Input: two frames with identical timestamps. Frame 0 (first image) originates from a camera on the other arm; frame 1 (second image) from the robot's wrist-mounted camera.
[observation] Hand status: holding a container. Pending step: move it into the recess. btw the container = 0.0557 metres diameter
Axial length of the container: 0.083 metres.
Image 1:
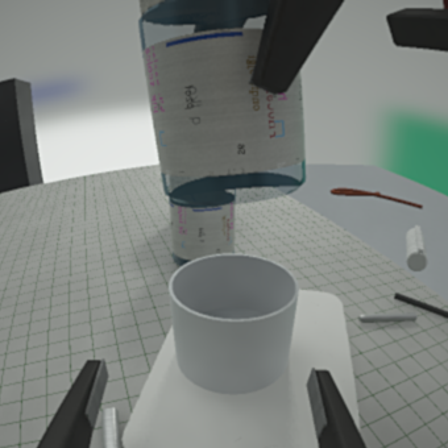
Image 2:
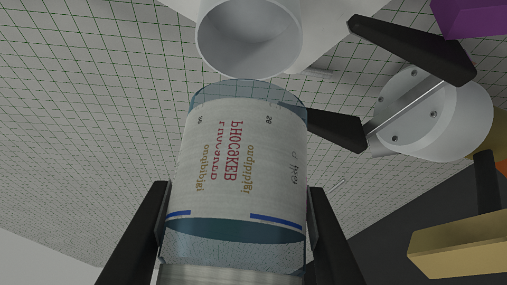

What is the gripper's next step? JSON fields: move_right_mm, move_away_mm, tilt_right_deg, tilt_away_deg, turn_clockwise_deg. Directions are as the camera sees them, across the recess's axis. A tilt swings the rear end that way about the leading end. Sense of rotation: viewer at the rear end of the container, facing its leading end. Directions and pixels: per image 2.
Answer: {"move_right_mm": -1.2, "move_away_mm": -1.0, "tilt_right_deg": 4, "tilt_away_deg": -5, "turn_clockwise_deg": 0}
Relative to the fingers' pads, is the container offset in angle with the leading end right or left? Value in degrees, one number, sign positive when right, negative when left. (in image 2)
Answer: 4
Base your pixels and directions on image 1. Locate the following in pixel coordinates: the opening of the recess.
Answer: (234, 282)
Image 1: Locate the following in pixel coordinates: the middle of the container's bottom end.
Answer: (234, 185)
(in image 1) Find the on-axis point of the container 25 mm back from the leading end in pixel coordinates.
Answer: (228, 123)
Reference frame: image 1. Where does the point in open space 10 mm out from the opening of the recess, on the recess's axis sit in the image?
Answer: (234, 262)
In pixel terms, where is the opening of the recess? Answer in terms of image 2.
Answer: (248, 44)
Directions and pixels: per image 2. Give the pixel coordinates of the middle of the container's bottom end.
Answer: (248, 112)
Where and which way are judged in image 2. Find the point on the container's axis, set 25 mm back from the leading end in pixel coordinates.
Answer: (243, 160)
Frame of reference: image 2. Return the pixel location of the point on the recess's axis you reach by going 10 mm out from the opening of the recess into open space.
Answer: (248, 57)
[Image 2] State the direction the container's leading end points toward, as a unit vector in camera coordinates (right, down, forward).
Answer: [0.09, -0.90, 0.43]
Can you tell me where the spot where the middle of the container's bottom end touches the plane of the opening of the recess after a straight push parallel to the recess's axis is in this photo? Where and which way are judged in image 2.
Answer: (251, 46)
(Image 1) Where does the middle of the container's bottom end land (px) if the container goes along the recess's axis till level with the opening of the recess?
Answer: (233, 283)
